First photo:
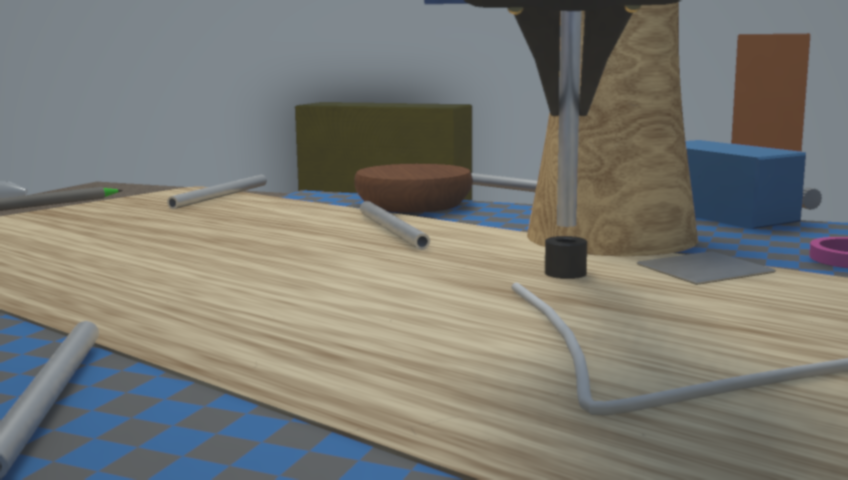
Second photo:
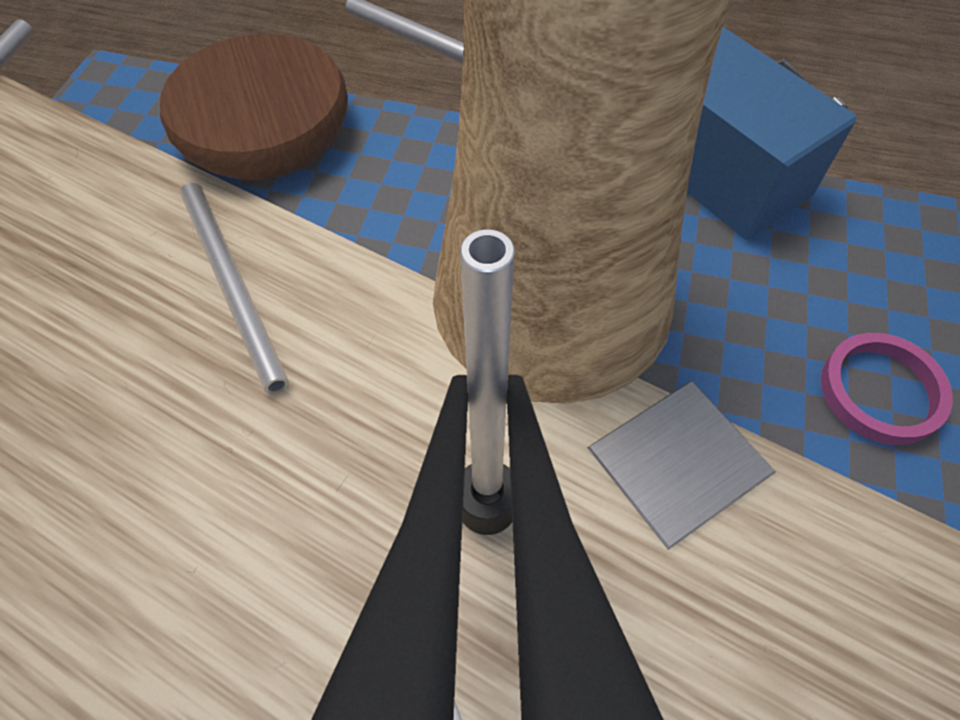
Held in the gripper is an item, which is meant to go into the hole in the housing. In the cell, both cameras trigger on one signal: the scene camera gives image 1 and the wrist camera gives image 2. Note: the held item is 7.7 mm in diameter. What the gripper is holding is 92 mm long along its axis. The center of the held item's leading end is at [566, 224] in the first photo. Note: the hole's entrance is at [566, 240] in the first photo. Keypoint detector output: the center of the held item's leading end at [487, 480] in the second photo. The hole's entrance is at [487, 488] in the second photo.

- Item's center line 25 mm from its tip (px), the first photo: [567, 162]
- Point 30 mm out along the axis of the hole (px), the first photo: [567, 165]
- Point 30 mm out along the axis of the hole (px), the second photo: [487, 442]
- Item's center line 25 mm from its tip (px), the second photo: [487, 441]
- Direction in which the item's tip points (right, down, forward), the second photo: [0.00, 0.50, 0.87]
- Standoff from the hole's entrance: 6 mm
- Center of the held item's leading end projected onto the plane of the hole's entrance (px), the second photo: [487, 489]
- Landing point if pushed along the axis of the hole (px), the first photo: [566, 240]
